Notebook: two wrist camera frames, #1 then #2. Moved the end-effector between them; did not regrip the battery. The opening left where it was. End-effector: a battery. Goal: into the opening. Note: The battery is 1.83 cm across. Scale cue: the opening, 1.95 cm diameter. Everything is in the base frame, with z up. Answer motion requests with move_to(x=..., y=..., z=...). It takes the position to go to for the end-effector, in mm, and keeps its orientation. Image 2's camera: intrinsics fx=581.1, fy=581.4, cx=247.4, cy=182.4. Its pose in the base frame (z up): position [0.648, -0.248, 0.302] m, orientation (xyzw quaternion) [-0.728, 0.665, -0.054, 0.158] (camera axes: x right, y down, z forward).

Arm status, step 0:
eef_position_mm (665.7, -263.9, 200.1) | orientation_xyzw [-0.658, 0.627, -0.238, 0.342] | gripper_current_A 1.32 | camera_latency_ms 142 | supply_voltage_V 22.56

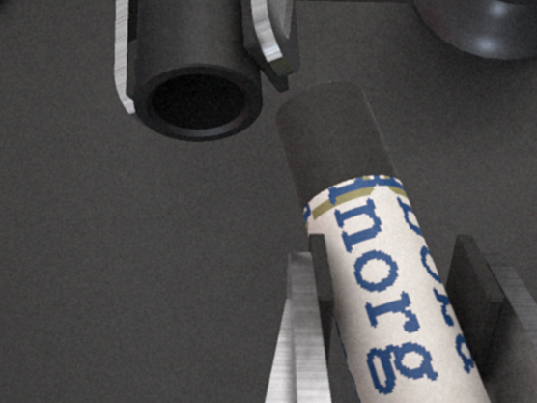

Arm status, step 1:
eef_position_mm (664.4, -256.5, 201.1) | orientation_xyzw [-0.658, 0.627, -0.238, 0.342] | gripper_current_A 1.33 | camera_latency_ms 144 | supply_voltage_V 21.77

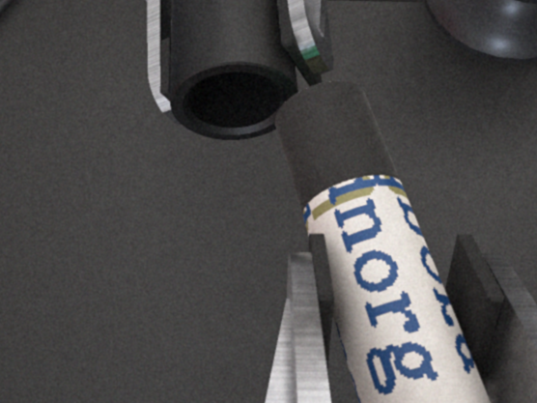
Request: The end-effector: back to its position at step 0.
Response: move_to(x=665.7, y=-263.9, z=200.1)
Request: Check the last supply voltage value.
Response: 21.77 V
